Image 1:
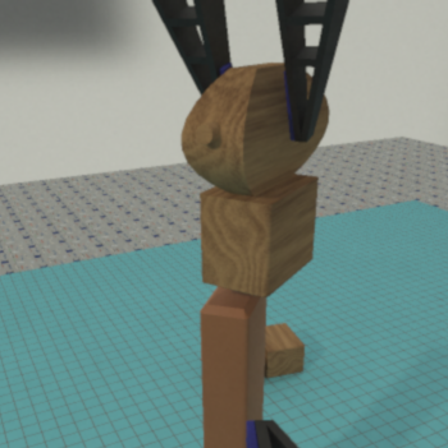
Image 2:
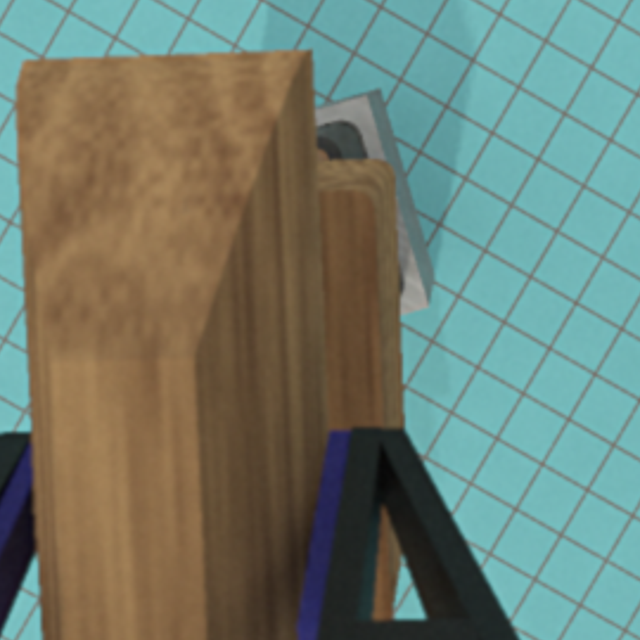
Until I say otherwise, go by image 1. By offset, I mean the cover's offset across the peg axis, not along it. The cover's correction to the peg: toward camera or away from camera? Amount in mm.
Away from camera, 1 mm.
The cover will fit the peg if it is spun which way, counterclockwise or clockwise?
counterclockwise
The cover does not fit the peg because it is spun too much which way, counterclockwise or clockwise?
clockwise
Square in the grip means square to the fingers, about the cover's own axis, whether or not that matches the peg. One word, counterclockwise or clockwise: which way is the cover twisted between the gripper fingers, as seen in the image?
counterclockwise
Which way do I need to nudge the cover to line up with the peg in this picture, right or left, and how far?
Left, 7 mm
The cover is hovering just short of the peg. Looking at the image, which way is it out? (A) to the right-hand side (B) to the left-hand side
A
